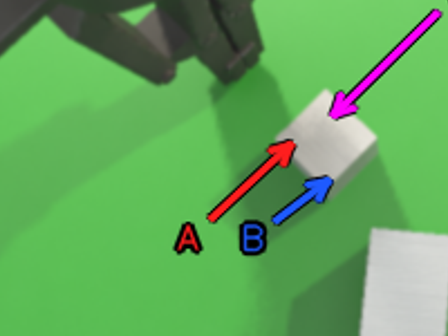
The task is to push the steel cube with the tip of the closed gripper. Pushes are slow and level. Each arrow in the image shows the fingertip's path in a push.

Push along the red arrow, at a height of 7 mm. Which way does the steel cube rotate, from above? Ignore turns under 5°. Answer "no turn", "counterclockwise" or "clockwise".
clockwise
